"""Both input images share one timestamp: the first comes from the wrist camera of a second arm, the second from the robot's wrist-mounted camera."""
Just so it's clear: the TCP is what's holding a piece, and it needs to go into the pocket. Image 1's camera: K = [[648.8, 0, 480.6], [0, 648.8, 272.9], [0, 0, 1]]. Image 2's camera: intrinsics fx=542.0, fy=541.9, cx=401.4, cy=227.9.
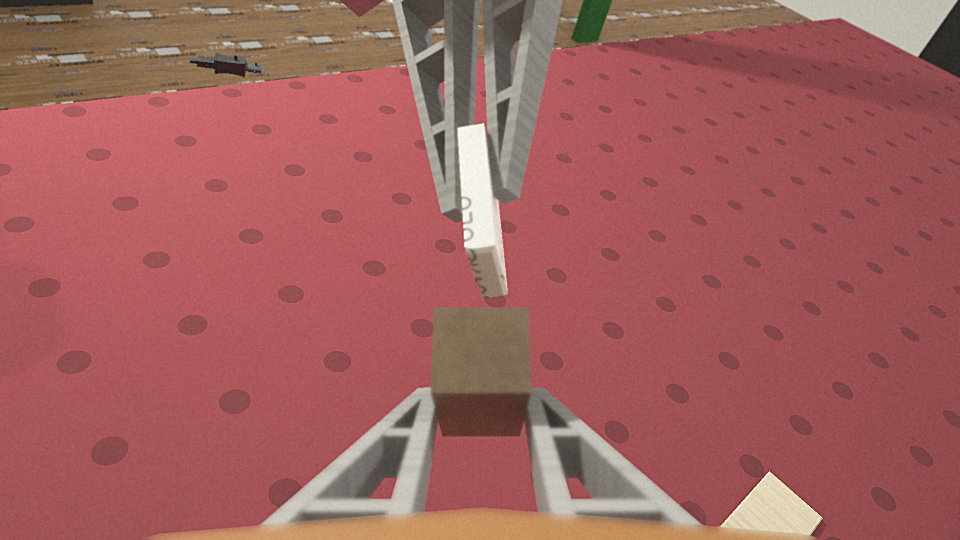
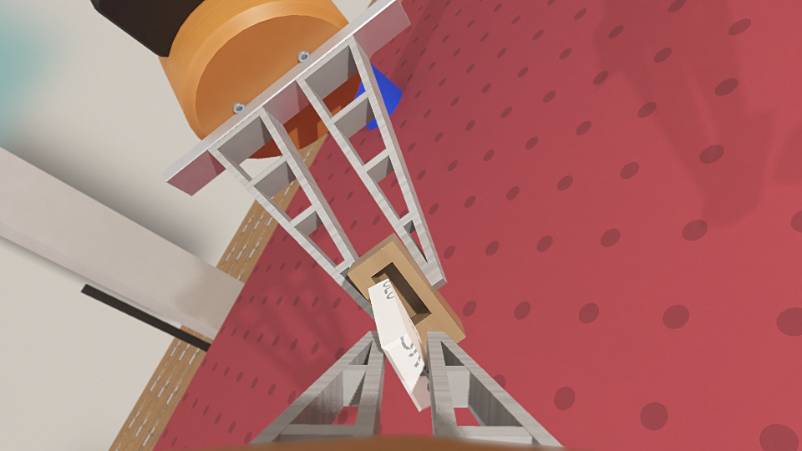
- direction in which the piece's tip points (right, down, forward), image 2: [-0.14, -0.24, 0.96]

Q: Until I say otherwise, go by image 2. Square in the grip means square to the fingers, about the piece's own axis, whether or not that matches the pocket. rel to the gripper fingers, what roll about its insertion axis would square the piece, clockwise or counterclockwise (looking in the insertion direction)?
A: clockwise

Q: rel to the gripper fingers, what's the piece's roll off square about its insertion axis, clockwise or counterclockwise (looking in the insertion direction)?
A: counterclockwise
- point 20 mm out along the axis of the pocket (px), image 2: (400, 315)
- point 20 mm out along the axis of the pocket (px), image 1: (478, 248)
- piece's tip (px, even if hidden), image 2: (392, 308)

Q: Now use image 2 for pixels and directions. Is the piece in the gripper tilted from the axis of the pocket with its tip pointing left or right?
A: left

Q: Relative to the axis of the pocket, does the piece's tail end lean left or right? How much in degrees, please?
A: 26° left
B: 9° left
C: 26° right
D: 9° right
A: D
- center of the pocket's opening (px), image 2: (401, 295)

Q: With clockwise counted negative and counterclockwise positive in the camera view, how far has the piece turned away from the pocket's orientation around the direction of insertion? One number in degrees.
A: -10°

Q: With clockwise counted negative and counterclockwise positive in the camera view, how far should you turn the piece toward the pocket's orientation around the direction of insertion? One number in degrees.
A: +10°
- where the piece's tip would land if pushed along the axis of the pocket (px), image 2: (393, 296)
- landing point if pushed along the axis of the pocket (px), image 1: (488, 333)
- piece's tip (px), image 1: (487, 276)

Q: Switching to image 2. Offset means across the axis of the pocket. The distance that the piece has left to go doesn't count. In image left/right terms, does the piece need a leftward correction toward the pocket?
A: No

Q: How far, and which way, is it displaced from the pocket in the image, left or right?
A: 2 mm left
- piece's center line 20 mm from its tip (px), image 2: (402, 340)
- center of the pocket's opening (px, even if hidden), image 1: (478, 335)

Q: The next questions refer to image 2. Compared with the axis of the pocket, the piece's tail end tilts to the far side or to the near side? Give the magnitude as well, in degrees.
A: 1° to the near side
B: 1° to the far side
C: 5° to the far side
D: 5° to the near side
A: C

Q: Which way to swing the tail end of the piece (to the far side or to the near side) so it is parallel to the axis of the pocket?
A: near side
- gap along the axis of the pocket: 13 mm
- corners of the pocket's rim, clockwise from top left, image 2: (370, 277), (392, 261), (431, 313), (410, 328)
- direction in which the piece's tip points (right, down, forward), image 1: [0.06, 0.82, -0.57]

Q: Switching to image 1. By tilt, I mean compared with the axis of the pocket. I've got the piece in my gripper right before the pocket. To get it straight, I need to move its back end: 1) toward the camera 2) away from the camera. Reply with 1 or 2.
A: 1
